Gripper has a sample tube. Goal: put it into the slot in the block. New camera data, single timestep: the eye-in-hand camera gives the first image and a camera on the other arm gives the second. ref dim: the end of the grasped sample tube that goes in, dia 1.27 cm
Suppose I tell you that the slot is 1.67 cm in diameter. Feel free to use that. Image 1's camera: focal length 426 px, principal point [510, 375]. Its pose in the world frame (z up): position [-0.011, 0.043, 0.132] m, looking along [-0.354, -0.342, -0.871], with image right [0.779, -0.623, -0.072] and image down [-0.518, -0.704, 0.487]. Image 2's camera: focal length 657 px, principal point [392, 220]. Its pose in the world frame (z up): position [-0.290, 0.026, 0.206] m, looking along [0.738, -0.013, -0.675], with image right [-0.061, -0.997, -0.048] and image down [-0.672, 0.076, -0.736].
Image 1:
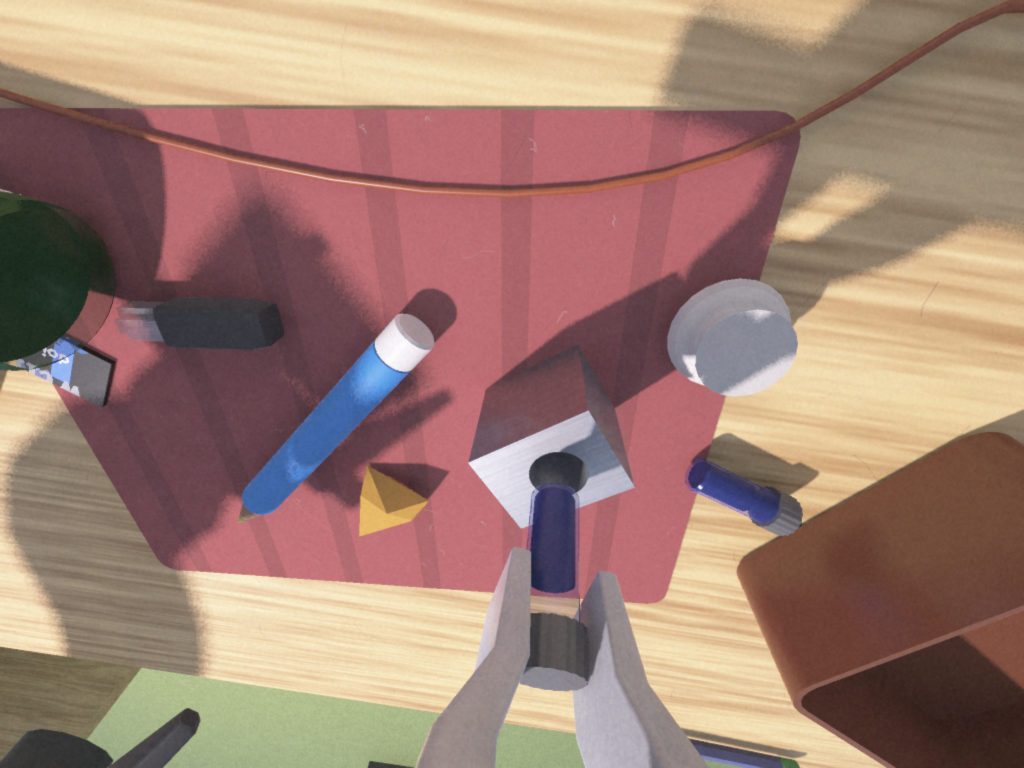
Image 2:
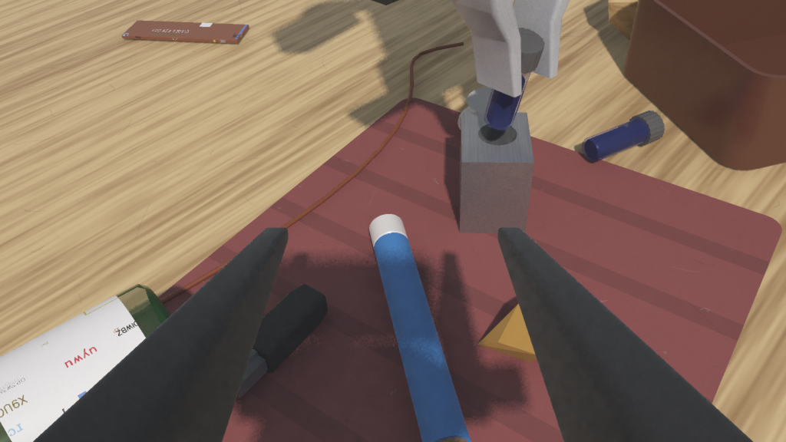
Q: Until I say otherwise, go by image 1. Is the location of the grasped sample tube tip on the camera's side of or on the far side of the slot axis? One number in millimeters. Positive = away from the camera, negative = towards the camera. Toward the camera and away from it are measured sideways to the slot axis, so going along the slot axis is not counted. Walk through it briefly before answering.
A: Image 1: tip at [555, 495], slot at [558, 475]
Image 2: tip at [498, 121], slot at [497, 133]
Let g be the gap along the axis, d the offset away from image 1's camera, and s the offset to the right in image 1
s ≈ -1.1 mm
In image 1 it looks 5.1 mm out along the axis: 0.67 g + 0.74 d = 5.1
In image 2 it looks 5.4 mm out along the axis: 0.82 g - 0.21 d + 0.53 s = 5.4
Solving: g = 7.4 mm, d = 0.2 mm
Final answer: 0.2
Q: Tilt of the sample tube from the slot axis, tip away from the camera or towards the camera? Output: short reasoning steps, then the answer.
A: If it were straight, the sample tube would be seen about 45° from end-on
It's seen about 57° from end-on
Its tail end leans 57 - 45 = 12° away from the camera, so its tip points towards the camera
Final answer: towards
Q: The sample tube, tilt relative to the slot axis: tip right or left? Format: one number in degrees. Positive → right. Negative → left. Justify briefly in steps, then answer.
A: Tip at [555, 495]
30 mm back along its center line: [549, 616]
If it were straight, that would be at [557, 601]
The difference has a component of 8.6 px left
At about 4.79 px/mm, that's 8.6 / 4.79 = 1.8 mm
Its tail end leans asin(1.8 / 30) = 3° that way, so its tip points right
Final answer: 3
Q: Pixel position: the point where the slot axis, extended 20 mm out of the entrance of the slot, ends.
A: [560, 532]
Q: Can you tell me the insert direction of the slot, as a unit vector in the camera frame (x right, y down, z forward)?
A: [0.07, -0.49, 0.87]
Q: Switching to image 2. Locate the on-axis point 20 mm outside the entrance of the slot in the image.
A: [500, 93]
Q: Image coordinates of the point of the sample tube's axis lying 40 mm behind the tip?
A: [522, 43]
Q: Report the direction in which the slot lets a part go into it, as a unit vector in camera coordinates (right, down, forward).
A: [0.05, 0.74, 0.67]
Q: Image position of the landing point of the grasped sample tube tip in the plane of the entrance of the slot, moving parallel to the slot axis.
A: [497, 135]
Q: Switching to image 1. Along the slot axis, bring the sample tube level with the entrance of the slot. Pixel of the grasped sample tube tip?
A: [554, 476]
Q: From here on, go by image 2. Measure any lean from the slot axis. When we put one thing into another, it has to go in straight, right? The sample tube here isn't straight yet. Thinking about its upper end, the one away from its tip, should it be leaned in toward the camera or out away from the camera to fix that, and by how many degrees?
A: Out away from the camera, 8 degrees.
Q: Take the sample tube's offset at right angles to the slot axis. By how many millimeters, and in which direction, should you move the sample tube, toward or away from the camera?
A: 1.1 mm away from the camera
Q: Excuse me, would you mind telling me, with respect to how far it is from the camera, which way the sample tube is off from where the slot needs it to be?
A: Too near the camera
